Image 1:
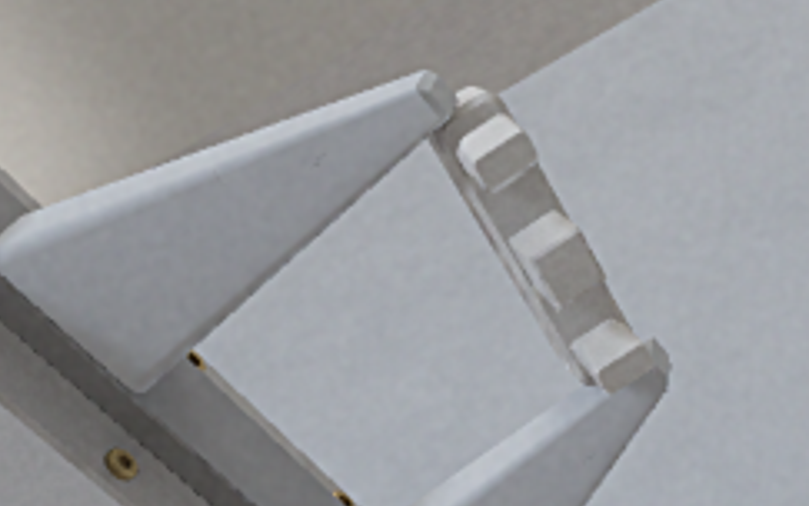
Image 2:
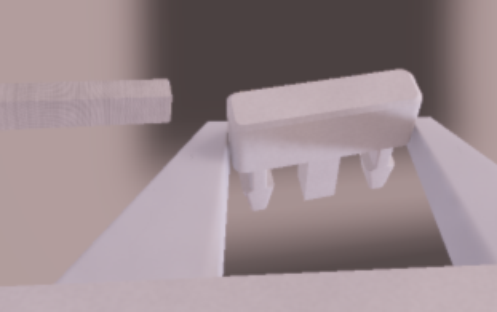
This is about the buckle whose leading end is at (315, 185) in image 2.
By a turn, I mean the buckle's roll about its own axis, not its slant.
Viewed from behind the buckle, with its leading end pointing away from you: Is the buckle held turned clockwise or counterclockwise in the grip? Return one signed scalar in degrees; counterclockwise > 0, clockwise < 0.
10
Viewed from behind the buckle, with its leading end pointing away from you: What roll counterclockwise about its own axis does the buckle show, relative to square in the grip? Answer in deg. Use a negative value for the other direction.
10
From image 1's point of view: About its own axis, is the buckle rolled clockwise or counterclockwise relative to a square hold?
Clockwise
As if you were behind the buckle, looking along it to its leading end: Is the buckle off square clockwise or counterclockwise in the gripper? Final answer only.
Counterclockwise
